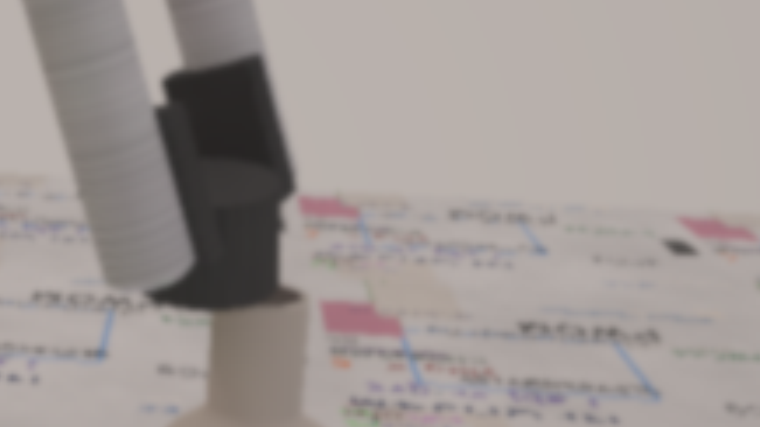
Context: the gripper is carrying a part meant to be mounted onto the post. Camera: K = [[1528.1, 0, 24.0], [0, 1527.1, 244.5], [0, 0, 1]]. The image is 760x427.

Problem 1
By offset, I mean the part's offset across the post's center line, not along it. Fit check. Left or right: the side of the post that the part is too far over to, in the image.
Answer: Left
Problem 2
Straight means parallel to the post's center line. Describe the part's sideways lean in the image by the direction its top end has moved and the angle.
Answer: Left, 3.0°
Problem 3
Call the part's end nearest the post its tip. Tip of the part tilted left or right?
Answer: Right
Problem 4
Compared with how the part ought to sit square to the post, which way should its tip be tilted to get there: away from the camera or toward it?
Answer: Toward it
